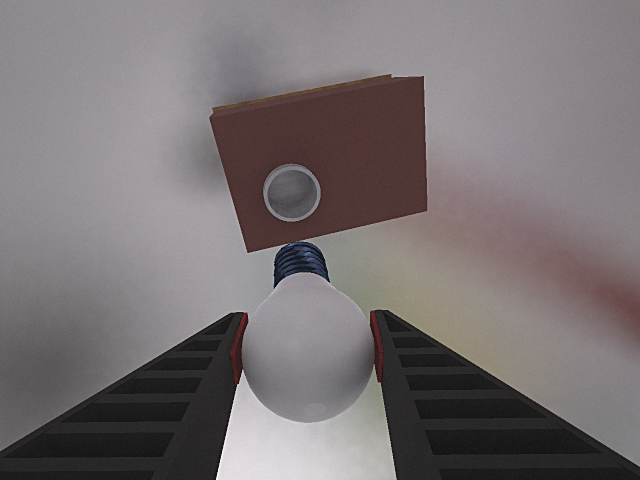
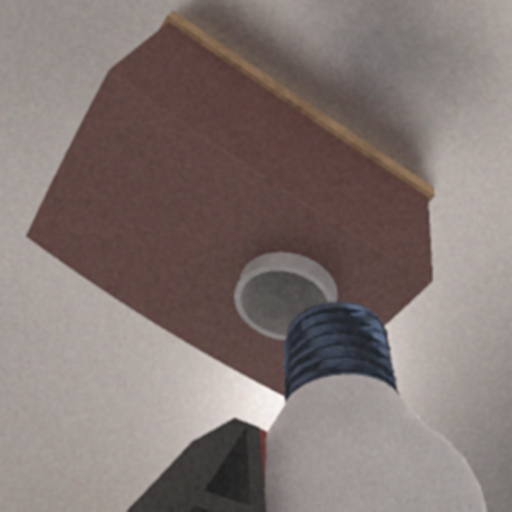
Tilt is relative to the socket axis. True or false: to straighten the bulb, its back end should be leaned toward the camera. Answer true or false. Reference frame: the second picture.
false

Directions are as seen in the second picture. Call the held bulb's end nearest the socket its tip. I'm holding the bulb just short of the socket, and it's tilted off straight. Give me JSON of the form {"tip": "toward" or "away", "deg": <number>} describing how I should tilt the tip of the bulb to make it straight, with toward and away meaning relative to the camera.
{"tip": "toward", "deg": 4}

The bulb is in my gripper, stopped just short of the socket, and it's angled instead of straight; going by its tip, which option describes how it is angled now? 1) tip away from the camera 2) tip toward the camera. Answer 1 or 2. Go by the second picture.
1

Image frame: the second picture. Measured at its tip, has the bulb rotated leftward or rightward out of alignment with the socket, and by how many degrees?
Leftward, 9°

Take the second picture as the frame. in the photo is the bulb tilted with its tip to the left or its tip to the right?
left

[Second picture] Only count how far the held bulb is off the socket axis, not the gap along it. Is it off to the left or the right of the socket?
right

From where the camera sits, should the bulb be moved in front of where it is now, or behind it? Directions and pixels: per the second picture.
behind
